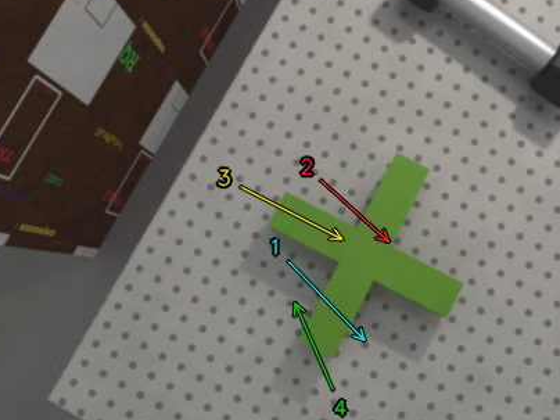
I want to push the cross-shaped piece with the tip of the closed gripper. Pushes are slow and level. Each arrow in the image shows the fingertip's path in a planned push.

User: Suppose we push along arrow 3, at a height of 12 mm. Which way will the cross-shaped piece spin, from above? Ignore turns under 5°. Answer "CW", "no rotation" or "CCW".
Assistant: no rotation
